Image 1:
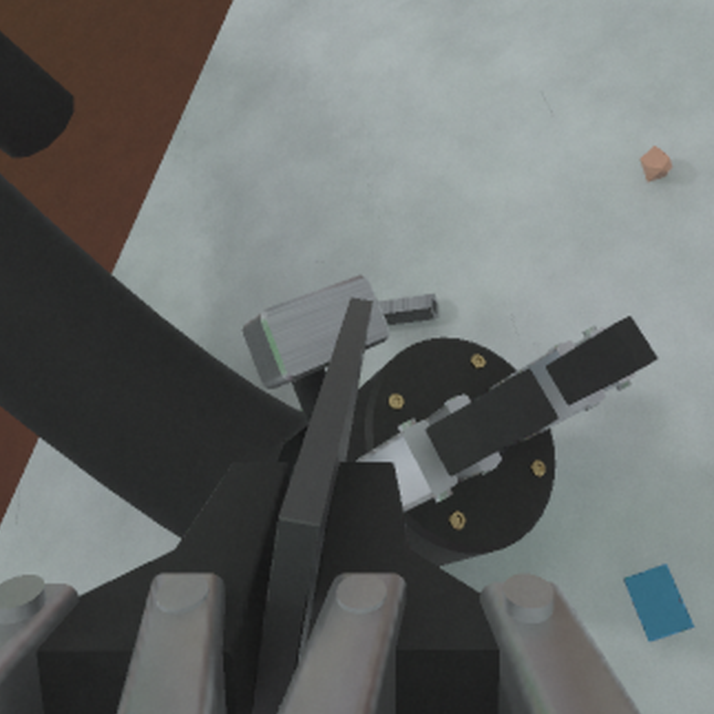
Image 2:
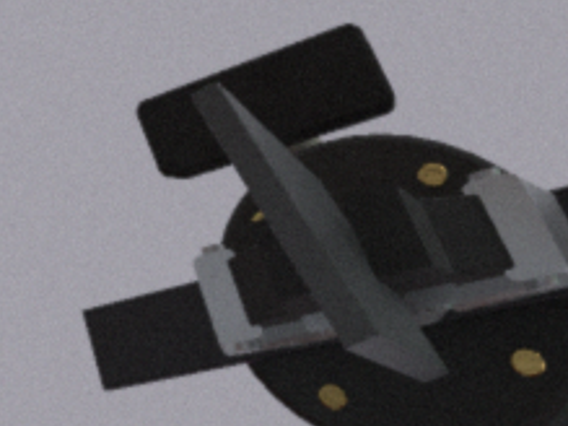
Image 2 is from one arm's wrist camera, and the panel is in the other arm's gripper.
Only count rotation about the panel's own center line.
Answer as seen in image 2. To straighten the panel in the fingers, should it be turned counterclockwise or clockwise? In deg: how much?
clockwise, 10°
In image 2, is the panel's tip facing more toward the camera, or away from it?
toward
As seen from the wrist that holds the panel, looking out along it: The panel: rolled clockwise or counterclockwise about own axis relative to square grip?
clockwise
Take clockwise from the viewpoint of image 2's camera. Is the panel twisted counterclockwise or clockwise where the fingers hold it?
counterclockwise
